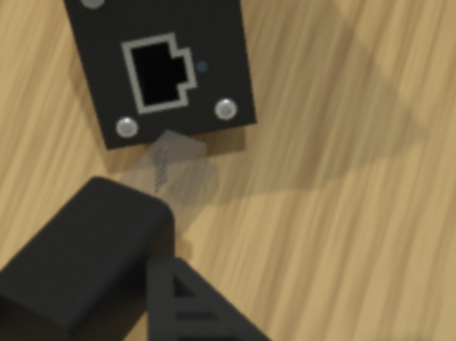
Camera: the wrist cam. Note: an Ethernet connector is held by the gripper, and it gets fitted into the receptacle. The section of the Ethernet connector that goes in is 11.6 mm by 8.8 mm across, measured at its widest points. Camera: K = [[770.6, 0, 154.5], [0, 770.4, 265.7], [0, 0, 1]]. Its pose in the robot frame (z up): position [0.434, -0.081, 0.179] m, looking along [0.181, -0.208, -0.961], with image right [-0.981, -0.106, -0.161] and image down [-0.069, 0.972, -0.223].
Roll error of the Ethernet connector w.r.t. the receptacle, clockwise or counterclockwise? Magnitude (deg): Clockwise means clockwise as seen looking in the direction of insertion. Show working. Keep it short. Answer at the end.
Across its tip, its midline runs from (162, 157) to (212, 176)
Matched to the receptacle, that would run from (162, 162) to (212, 170)
So it's rolled about 12° clockwise
=> clockwise, 12°
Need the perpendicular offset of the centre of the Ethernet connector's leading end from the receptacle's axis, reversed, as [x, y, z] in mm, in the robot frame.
[4.5, 1.1, 0.0]
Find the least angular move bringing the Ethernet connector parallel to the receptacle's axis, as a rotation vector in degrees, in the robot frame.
[4, -18, 26]
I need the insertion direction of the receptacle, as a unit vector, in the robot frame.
[0.19, -0.79, -0.58]
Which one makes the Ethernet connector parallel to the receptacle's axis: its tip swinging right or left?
left
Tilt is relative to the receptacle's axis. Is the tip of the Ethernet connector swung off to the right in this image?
Yes.
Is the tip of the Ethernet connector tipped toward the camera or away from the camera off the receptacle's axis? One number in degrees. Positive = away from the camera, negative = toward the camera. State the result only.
-6
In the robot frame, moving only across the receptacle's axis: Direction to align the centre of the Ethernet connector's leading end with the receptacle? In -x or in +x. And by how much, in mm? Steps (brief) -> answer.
Move right ≈ -4.6 mm, along [-0.98, -0.14, -0.13]
Move away from the camera ≈ 0.7 mm, along [0.02, 0.60, -0.80]
x: -4.6 × -0.98 + 0.7 × 0.02 = 4.5 mm
=> +x, 4.5 mm
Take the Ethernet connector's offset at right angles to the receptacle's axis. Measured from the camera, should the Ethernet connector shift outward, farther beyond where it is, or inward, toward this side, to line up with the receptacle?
Outward
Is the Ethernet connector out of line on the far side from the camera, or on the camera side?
On the camera side, 0.7 mm.
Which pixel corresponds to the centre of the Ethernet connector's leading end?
(187, 166)
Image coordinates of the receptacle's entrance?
(155, 74)
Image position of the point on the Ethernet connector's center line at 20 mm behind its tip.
(115, 249)
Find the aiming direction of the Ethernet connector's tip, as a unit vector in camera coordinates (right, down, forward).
[0.51, -0.64, 0.57]
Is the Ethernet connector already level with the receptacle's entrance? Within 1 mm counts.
no
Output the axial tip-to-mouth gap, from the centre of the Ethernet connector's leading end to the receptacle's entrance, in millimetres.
31.7 mm
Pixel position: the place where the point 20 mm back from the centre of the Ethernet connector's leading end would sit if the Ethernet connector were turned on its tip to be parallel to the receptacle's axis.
(192, 250)
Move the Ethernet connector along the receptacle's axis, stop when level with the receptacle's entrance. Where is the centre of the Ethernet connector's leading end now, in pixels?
(180, 70)
